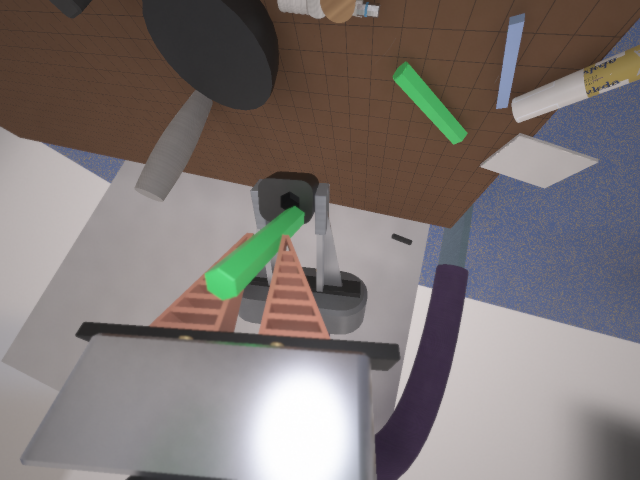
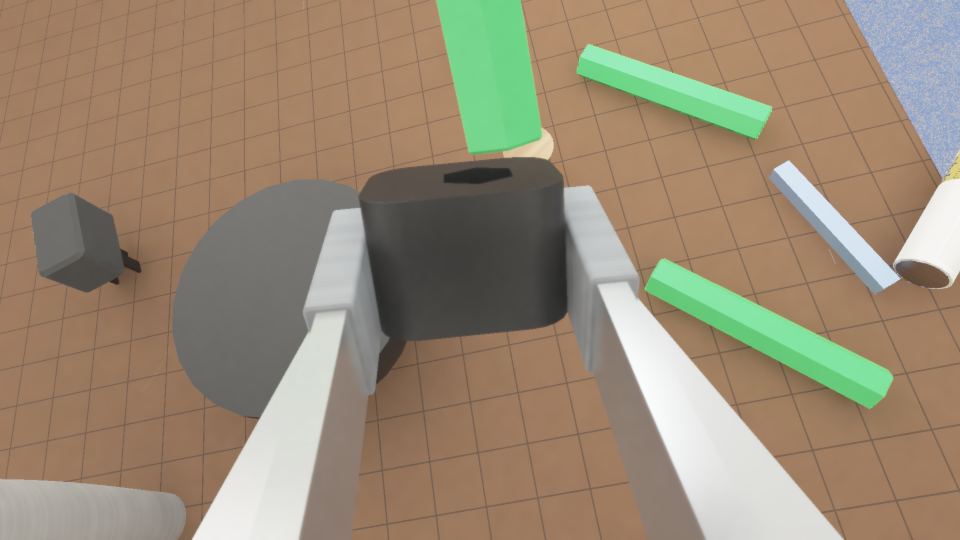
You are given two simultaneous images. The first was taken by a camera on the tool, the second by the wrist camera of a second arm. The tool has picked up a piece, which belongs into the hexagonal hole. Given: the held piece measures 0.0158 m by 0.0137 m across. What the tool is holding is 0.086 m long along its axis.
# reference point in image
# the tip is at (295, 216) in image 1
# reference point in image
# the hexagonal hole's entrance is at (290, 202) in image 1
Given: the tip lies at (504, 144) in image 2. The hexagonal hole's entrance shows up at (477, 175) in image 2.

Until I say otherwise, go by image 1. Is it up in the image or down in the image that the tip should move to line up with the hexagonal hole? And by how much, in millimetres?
7.8 mm up

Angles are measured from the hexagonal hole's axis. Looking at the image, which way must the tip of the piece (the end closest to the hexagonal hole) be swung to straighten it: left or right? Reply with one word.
left

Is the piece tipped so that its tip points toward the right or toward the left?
Its tip points toward the right.
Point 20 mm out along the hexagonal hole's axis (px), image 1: (282, 211)
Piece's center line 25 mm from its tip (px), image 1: (280, 229)
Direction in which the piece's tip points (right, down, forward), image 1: [0.26, -0.40, 0.88]
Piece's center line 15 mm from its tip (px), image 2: (488, 61)
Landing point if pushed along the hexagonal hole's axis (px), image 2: (506, 180)
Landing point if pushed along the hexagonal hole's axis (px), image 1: (297, 213)

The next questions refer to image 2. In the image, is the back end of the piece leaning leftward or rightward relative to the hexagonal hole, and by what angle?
Leftward, 7°

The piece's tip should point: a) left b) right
a
